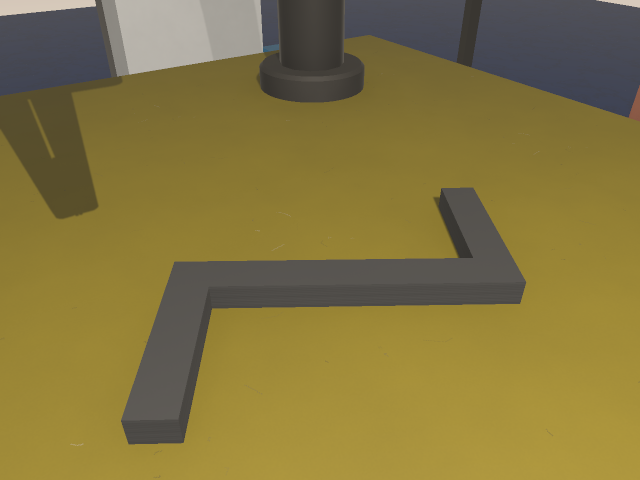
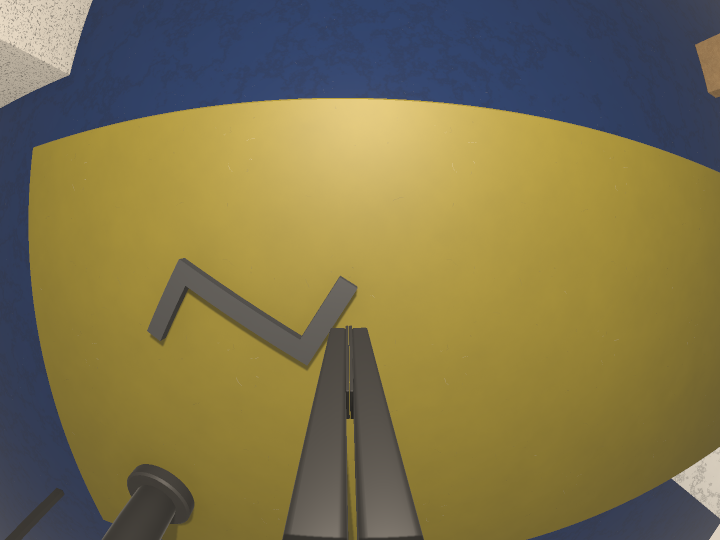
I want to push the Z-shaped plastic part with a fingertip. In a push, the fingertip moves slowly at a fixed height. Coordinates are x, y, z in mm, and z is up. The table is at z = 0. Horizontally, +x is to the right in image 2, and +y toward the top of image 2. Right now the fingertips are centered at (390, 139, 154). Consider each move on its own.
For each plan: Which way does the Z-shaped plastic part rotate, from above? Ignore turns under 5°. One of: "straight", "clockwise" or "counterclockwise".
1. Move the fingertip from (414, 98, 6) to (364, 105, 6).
straight
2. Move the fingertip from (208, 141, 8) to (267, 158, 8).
clockwise
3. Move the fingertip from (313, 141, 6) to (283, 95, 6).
straight
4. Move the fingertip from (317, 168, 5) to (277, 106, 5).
counterclockwise
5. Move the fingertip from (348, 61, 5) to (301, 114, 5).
counterclockwise
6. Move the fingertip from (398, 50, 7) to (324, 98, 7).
straight
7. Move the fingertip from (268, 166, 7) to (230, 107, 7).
counterclockwise
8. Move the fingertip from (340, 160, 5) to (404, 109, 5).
clockwise
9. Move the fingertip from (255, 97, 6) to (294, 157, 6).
clockwise
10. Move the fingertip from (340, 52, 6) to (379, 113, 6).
counterclockwise
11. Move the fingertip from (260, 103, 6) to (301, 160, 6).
clockwise
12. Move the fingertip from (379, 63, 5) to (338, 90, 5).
straight
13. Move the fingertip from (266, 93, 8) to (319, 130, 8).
straight
